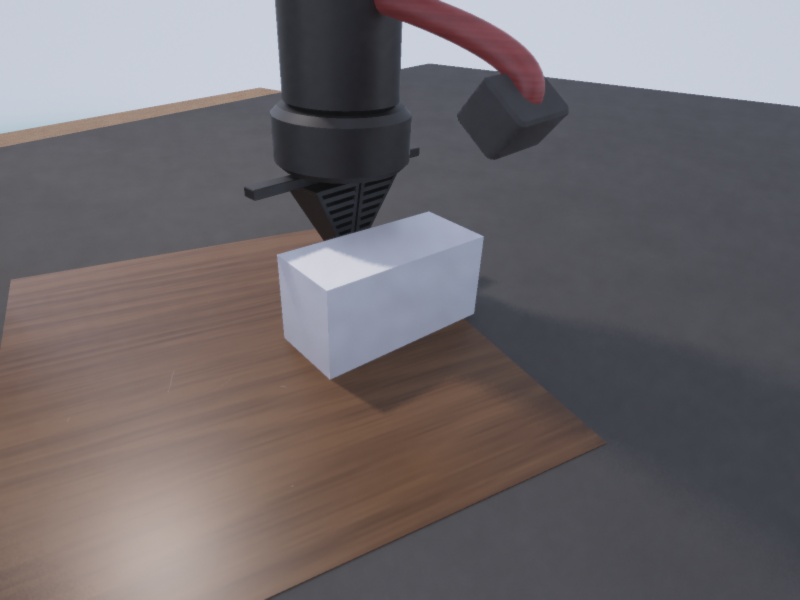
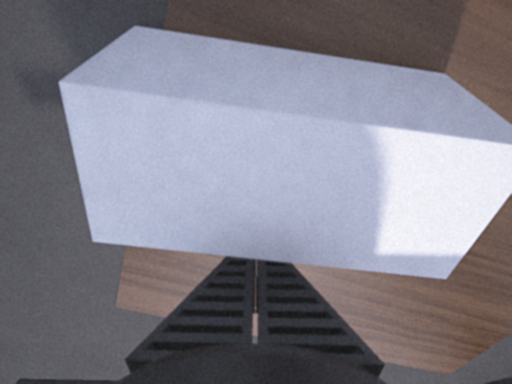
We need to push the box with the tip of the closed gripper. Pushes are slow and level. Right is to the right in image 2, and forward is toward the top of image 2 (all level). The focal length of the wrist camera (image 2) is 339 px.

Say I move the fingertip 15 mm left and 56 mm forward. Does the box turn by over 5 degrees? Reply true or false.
true

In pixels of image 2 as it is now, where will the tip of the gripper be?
(207, 127)

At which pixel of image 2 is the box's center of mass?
(286, 149)

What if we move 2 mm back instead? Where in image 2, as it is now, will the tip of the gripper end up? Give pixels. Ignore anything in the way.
(256, 255)
